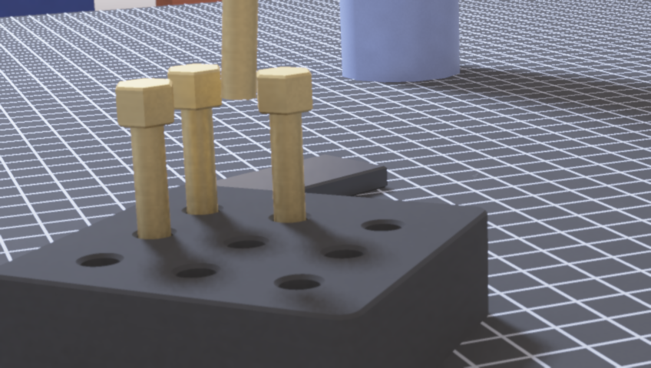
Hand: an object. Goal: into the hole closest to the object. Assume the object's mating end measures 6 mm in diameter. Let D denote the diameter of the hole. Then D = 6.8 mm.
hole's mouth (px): (246, 241)
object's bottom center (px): (238, 97)
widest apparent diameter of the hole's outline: 38 px
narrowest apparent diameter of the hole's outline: 11 px
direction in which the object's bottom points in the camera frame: [-0.03, 0.98, 0.21]
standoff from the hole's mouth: 26.3 mm
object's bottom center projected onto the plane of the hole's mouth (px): (246, 246)

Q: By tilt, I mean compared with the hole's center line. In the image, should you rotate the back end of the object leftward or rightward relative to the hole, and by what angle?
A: Leftward, 4°

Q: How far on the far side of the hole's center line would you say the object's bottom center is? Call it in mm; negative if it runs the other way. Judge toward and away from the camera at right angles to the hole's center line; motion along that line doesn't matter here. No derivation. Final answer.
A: -3.0

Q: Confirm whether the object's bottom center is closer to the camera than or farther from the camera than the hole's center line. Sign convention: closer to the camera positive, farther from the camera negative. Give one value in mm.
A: 3.0
